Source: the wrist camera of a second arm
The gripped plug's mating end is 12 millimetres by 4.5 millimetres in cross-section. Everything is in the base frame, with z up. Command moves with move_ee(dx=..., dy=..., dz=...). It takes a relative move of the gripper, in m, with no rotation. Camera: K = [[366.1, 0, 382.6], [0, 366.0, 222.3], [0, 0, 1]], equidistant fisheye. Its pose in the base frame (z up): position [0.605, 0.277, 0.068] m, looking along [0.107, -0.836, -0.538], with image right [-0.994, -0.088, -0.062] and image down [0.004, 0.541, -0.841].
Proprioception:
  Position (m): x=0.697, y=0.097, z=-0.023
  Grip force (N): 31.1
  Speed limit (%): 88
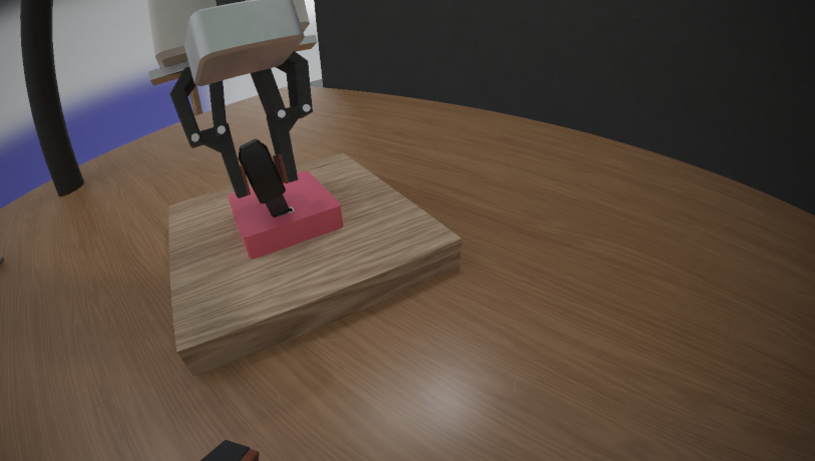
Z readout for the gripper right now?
-0.023 m
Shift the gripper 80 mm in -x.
move_ee(dx=-0.080, dy=0.000, dz=0.000)
